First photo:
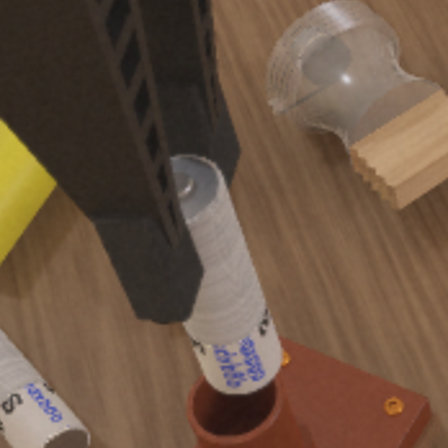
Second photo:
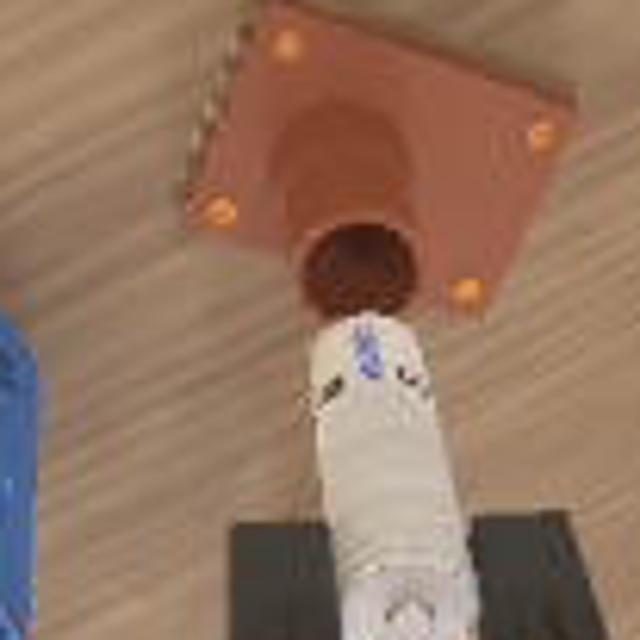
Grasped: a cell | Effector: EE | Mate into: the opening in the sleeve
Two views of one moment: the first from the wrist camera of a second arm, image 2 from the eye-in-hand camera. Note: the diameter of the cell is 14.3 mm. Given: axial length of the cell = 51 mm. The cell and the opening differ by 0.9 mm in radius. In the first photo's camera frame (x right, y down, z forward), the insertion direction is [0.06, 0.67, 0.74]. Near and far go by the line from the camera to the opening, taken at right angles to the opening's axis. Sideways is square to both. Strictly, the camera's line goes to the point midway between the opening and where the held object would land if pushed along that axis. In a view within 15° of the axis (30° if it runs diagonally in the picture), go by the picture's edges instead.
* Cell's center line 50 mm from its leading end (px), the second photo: x=409, y=616
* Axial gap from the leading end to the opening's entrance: 14.7 mm
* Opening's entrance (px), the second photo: x=360, y=275

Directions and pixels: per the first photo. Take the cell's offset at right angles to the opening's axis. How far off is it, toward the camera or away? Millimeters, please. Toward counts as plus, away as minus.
+3.0 mm

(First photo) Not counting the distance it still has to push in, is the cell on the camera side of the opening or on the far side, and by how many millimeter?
On the camera side, 3.0 mm.
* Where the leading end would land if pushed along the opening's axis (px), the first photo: x=259, y=403
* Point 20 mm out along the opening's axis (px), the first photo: x=211, y=341
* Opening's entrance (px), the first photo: x=234, y=399
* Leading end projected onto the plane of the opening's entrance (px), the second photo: x=355, y=307
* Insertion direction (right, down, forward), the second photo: [0.01, -0.33, 0.95]
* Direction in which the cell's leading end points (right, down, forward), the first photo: [0.06, 0.67, 0.74]
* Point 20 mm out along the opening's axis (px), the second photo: x=374, y=349
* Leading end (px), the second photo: x=365, y=362

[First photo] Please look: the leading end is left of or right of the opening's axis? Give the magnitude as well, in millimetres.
Right, 4.0 mm
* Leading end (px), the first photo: x=243, y=361
